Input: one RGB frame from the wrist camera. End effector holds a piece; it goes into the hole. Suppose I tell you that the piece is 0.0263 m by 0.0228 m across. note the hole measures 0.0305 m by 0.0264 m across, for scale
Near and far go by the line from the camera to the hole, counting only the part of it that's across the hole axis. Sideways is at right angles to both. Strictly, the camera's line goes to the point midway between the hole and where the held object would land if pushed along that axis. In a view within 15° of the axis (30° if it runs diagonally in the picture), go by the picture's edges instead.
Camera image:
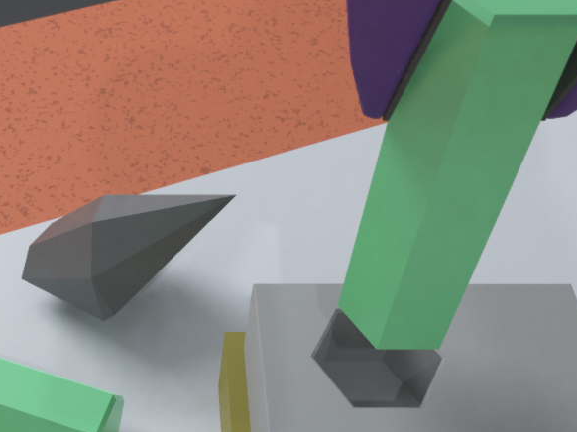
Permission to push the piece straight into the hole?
Yes. It's lined up and straight, so slide it straight in.
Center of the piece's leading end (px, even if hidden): [396, 308]
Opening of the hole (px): [378, 356]
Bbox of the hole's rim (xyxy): [317, 310, 440, 406]
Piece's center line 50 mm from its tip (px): [455, 142]
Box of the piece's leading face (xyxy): [345, 271, 448, 347]
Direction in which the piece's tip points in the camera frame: [0.00, 0.66, 0.75]
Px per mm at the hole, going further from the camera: 3.4
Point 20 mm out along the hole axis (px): [396, 306]
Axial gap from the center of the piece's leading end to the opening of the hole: 19.9 mm
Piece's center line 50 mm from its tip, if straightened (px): [456, 142]
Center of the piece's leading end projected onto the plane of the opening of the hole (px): [378, 358]
